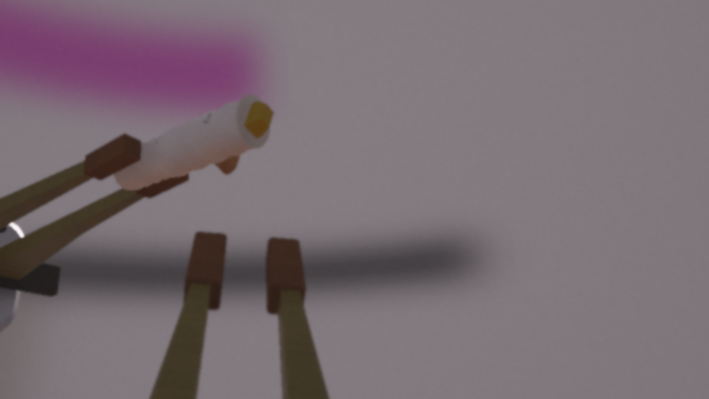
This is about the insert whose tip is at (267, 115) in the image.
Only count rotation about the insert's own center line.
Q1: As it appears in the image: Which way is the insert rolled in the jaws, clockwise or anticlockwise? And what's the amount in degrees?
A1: 20° clockwise
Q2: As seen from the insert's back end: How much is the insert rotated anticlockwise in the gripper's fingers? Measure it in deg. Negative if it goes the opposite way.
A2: 20
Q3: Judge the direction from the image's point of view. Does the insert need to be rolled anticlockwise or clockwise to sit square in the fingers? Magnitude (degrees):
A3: 20° anticlockwise
